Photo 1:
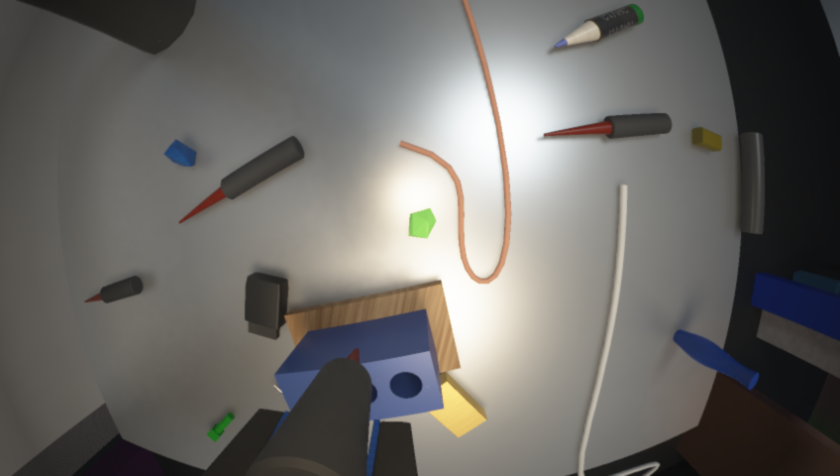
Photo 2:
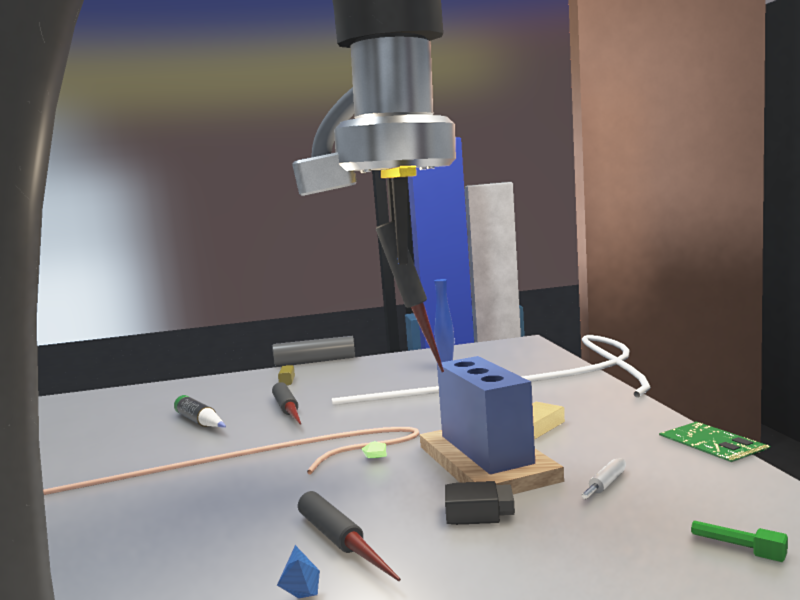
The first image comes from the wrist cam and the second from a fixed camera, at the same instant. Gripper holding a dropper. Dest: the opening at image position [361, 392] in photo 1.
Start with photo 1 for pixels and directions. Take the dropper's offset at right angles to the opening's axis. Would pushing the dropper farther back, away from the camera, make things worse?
No
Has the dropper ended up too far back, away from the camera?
No
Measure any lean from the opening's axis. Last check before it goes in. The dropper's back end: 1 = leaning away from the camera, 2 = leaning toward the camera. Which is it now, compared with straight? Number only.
2
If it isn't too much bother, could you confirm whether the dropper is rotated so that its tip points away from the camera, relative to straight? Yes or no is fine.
Yes
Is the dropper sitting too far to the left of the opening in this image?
Yes
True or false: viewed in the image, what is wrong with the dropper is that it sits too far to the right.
False
